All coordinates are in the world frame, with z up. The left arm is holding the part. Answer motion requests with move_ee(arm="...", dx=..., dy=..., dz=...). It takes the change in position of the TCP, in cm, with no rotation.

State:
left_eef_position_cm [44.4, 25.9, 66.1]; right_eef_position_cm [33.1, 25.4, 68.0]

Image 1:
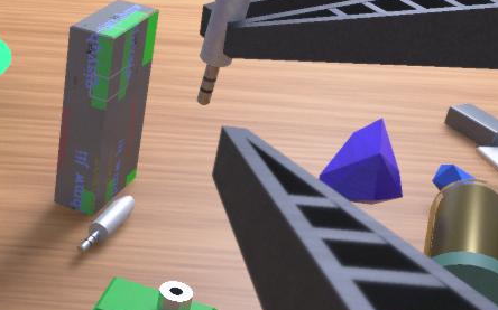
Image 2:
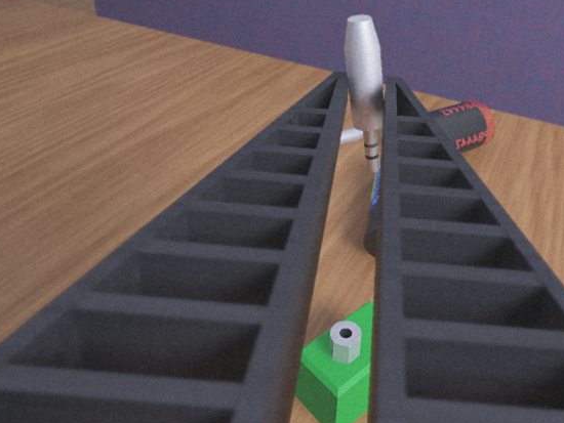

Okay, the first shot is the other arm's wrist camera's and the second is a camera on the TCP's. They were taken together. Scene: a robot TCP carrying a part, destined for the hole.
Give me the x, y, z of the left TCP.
[44.4, 25.9, 66.1]
